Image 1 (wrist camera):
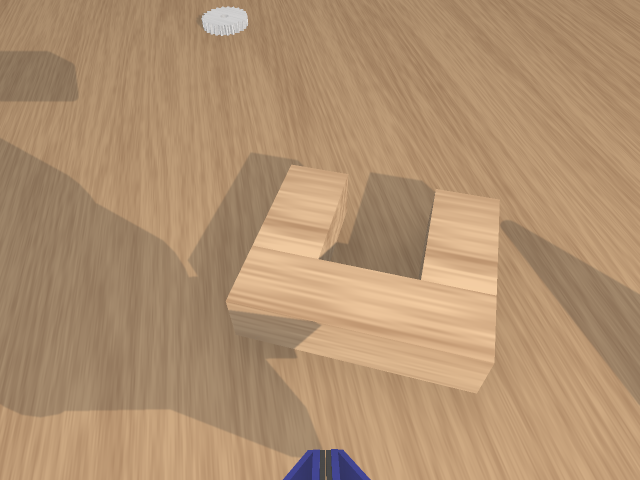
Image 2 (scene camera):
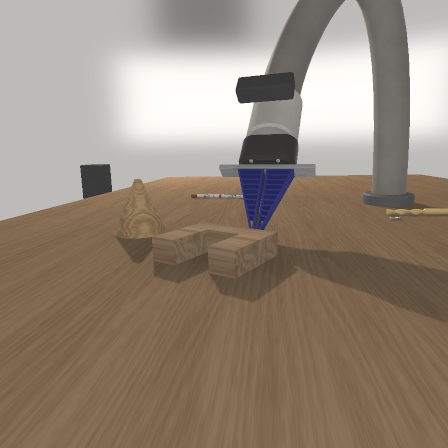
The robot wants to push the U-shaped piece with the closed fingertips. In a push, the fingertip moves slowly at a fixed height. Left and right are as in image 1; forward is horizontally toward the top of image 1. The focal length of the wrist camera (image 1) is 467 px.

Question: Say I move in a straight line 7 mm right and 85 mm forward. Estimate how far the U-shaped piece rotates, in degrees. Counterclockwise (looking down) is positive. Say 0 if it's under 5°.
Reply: -22
